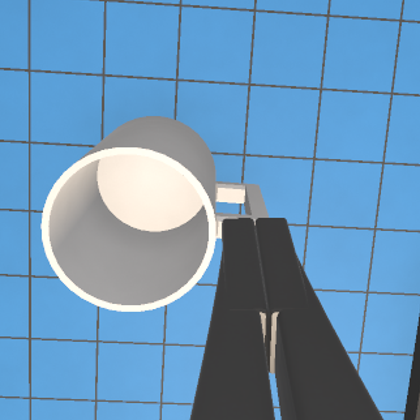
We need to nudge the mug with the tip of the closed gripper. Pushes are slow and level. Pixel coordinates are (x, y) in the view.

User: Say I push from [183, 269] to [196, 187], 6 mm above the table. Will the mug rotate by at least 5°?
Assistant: Yes
